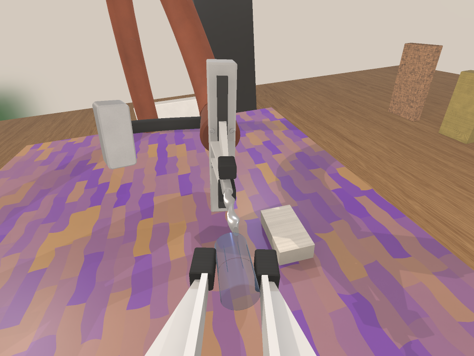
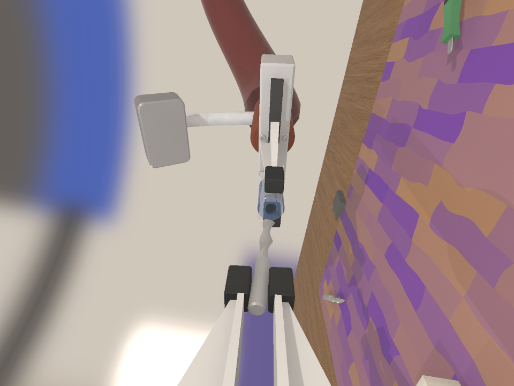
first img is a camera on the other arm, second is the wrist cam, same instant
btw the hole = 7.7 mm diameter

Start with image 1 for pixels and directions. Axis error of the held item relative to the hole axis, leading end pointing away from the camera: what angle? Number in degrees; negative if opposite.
4
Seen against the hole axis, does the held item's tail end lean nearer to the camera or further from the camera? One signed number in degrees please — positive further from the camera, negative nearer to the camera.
-4
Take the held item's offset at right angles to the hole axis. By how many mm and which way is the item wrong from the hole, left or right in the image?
4.3 mm right
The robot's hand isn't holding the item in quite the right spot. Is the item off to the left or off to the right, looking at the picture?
It's off to the right.
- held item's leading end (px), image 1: (235, 231)
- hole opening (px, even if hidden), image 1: (230, 244)
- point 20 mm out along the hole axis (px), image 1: (225, 220)
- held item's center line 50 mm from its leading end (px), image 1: (225, 180)
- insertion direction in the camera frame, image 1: [0.17, 0.49, -0.86]
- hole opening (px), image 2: (271, 209)
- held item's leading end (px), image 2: (268, 221)
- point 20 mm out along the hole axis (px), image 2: (271, 227)
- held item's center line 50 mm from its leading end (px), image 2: (260, 282)
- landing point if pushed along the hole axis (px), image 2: (268, 214)
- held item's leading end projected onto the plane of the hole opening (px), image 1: (238, 242)
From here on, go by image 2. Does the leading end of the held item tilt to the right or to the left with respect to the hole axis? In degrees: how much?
right, 4°
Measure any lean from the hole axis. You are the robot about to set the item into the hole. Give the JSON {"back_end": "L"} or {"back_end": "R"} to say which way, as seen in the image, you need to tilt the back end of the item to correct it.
{"back_end": "R"}
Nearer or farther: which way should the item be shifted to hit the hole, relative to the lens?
Nearer
